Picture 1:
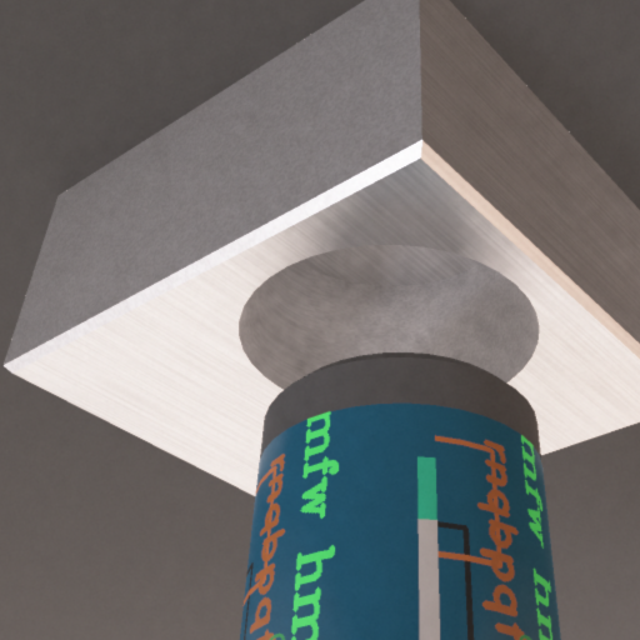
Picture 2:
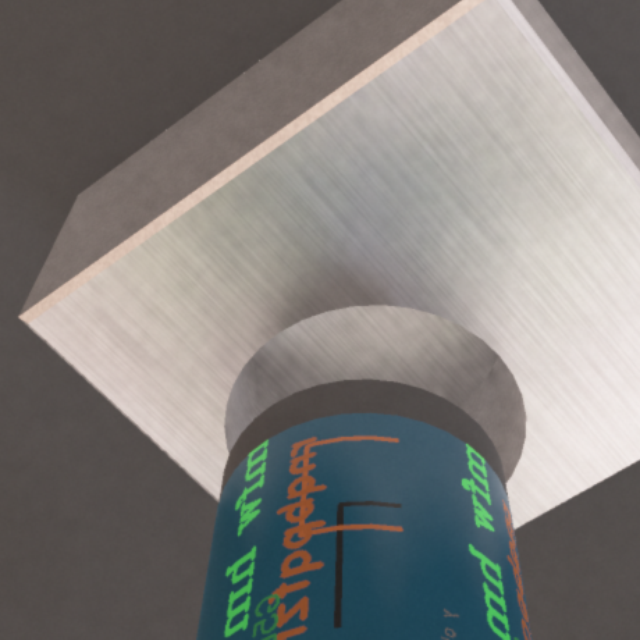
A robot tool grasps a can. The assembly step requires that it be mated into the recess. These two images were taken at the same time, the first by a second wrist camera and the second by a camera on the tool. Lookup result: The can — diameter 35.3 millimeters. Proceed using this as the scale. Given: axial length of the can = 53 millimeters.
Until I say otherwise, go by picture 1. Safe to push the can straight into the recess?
Yes. It's lined up and straight, so push it straight in.
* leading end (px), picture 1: (400, 418)
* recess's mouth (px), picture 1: (389, 338)
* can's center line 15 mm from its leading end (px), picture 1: (400, 531)
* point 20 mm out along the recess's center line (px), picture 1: (387, 476)
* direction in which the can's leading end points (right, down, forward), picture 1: [0.00, -0.72, 0.69]
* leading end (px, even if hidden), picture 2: (363, 481)
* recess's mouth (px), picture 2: (375, 431)
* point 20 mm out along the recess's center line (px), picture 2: (377, 545)
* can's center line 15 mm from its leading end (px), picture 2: (364, 577)
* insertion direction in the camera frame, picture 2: [0.00, -0.41, 0.91]
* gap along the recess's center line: 0.011 m
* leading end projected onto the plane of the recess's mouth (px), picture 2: (363, 422)
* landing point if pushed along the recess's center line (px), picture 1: (400, 345)
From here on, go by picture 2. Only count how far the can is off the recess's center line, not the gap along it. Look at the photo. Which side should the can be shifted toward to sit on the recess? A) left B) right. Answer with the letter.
B
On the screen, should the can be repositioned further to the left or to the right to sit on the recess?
It should be repositioned further to the right.
